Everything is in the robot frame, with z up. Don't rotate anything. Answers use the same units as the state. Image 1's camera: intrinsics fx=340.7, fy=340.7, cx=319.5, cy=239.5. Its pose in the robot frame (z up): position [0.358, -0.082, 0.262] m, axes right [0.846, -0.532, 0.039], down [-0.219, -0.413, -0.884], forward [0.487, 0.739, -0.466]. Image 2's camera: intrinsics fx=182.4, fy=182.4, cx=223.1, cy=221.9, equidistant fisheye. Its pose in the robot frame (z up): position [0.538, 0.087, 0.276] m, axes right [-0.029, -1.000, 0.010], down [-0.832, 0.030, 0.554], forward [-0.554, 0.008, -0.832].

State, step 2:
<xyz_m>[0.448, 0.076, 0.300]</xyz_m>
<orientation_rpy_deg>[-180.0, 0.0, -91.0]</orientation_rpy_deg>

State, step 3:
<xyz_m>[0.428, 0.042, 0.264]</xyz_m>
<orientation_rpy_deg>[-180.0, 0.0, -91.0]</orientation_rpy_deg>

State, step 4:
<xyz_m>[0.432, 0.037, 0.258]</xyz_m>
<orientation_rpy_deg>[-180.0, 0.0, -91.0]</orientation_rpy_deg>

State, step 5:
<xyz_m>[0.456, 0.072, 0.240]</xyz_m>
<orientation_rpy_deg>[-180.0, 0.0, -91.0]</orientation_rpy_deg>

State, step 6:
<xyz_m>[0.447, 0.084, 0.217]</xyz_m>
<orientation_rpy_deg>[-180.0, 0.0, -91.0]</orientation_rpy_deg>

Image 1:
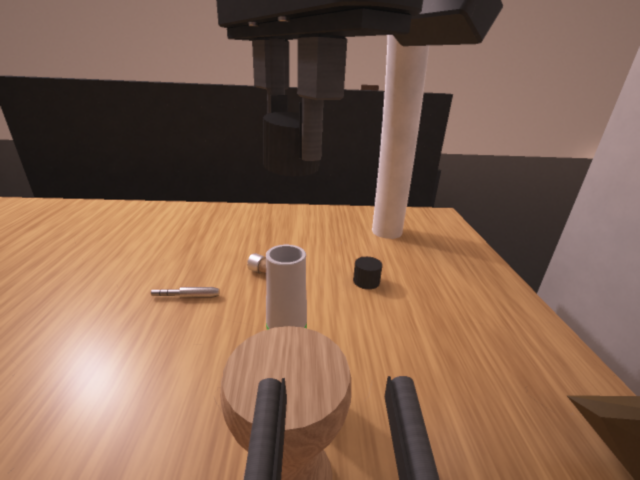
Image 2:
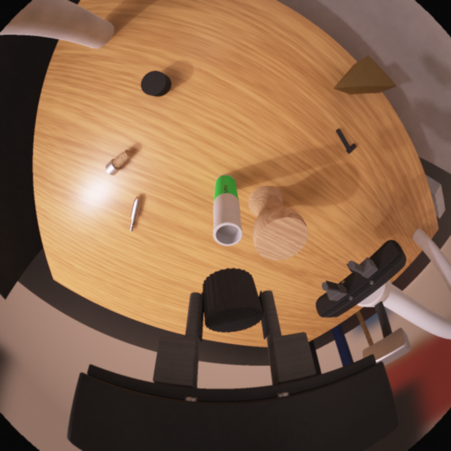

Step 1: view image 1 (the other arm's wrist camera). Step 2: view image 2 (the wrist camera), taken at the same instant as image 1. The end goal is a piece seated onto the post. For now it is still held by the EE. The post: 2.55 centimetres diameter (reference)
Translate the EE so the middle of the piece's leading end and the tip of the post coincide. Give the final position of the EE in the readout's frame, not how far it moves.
[0.443, 0.083, 0.161]
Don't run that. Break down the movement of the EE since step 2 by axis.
[-0.001, 0.008, -0.083]
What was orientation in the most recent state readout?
[-180.0, 0.0, -91.0]
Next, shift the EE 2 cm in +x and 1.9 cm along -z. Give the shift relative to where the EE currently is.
[0.020, 0.000, -0.019]
